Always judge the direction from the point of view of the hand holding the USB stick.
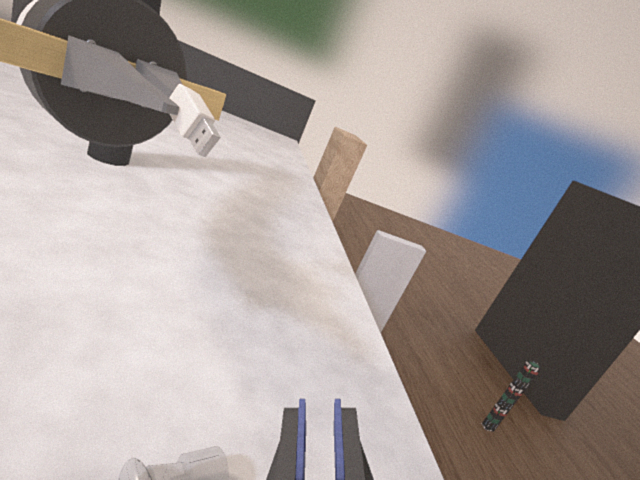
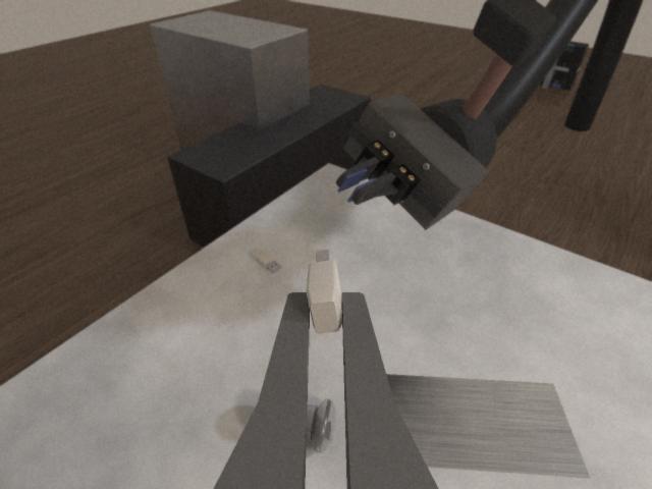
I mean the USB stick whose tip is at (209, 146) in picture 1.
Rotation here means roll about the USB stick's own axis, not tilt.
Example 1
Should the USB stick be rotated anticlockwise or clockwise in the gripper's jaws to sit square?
Clockwise
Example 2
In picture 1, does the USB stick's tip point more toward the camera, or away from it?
Toward
